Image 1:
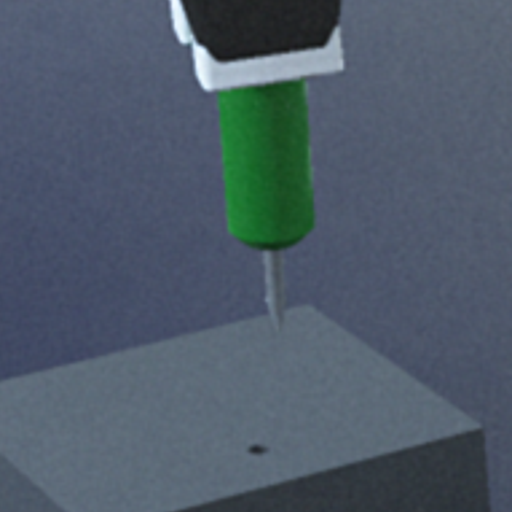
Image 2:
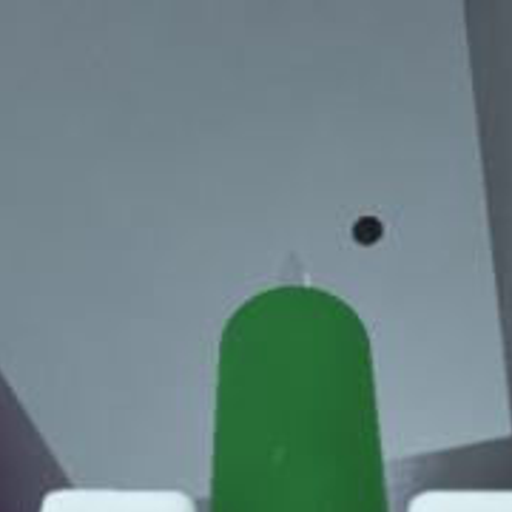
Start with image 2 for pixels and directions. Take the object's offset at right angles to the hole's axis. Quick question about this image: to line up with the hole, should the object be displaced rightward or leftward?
It should be displaced rightward.
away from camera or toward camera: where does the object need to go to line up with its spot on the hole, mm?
away from camera, 5 mm
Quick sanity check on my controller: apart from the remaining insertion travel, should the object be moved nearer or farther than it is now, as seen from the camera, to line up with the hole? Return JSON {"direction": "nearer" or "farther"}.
{"direction": "farther"}
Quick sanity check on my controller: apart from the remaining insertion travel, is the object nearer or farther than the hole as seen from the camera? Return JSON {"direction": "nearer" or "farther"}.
{"direction": "nearer"}
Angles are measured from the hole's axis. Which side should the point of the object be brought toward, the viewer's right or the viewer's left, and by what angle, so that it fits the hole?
The viewer's right, 2°
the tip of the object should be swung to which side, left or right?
right
